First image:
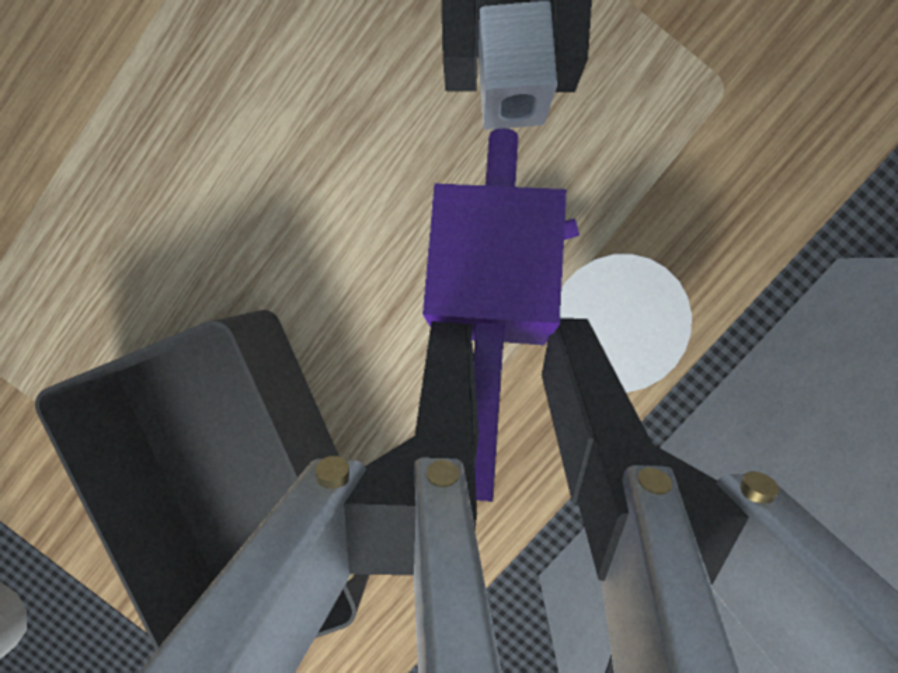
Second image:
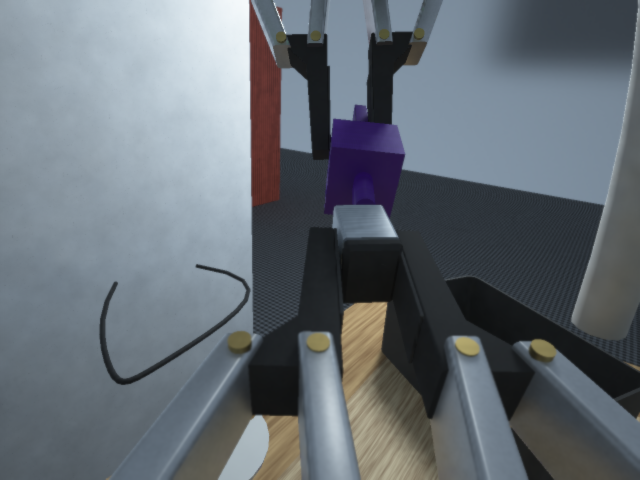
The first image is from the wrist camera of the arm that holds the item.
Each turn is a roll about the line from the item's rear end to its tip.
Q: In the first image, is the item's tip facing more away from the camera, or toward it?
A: away
